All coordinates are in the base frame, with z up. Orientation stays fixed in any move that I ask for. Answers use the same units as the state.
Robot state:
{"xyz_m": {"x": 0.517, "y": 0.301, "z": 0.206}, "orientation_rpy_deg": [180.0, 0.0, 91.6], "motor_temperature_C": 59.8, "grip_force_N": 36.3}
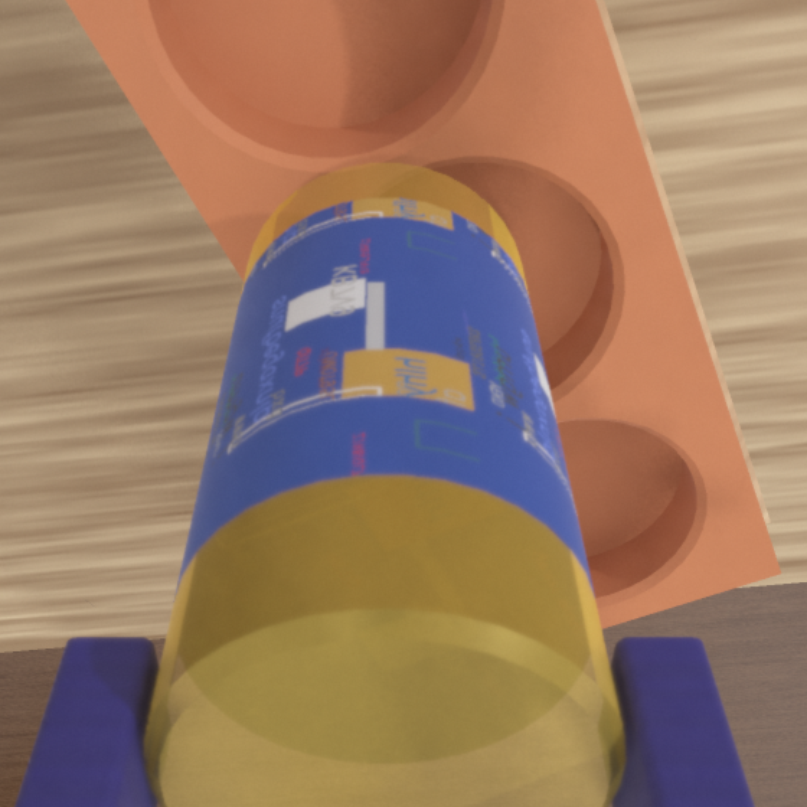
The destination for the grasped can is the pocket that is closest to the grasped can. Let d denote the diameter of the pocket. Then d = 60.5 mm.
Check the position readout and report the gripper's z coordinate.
0.206
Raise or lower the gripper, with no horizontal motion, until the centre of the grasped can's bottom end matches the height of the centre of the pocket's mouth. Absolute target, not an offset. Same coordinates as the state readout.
{"x": 0.517, "y": 0.301, "z": 0.193}
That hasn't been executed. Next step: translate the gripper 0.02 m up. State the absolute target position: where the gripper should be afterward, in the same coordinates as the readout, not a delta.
{"x": 0.517, "y": 0.301, "z": 0.226}
